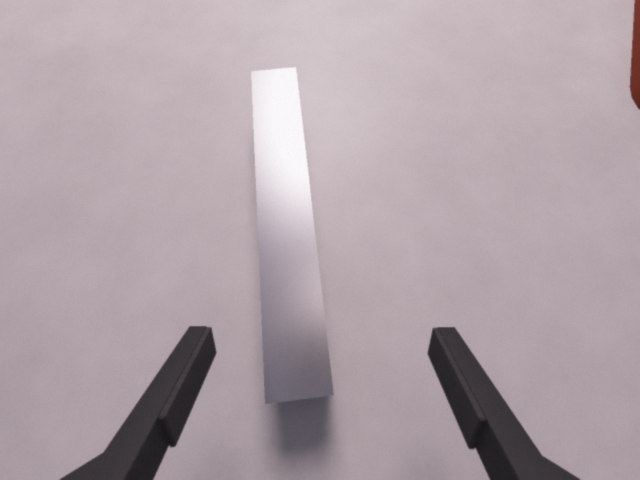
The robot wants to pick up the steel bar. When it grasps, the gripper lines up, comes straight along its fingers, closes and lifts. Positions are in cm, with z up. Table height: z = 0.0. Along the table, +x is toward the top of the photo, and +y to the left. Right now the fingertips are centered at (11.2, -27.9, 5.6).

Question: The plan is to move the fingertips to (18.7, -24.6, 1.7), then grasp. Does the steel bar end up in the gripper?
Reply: Yes

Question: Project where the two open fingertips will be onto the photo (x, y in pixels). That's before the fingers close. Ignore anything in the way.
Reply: (199, 210) and (334, 210)
